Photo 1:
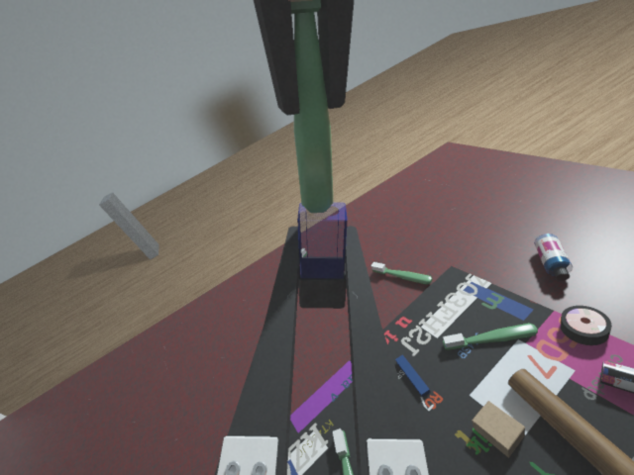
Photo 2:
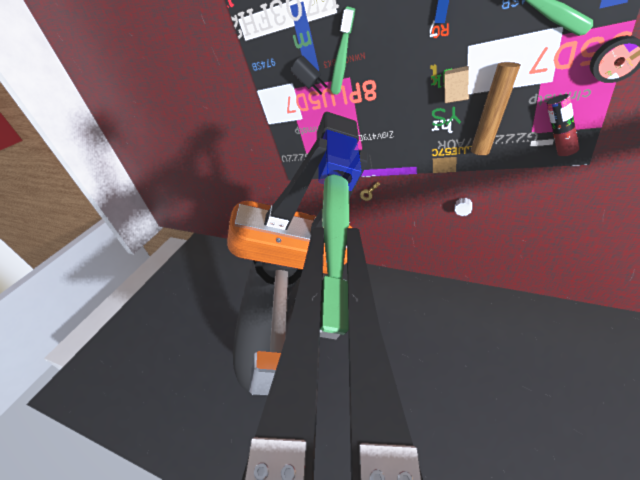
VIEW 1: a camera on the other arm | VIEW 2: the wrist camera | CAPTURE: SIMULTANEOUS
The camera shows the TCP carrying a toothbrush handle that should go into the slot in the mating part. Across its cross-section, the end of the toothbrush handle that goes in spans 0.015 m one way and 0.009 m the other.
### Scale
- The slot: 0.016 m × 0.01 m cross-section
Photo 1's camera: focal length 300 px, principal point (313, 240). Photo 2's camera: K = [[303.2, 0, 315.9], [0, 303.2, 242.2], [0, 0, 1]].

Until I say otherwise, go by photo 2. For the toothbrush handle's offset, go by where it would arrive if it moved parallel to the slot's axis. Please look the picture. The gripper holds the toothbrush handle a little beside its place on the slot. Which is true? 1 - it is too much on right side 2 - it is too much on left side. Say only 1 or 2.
2
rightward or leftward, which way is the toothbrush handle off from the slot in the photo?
leftward
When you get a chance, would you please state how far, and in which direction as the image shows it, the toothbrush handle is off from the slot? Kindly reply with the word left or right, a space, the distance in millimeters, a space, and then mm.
left 2.3 mm
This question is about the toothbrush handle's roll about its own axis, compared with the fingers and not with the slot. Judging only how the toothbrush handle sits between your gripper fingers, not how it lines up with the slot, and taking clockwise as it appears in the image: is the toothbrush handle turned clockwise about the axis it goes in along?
Yes
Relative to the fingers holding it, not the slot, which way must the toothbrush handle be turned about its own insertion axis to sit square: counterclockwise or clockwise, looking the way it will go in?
Counterclockwise
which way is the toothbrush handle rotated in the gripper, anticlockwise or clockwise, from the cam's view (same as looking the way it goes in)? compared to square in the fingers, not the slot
clockwise
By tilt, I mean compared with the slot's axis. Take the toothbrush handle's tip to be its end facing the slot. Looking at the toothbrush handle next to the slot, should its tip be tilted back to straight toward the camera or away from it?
Its tip should be tilted back toward the camera.
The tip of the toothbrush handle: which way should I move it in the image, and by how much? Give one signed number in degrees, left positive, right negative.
2°
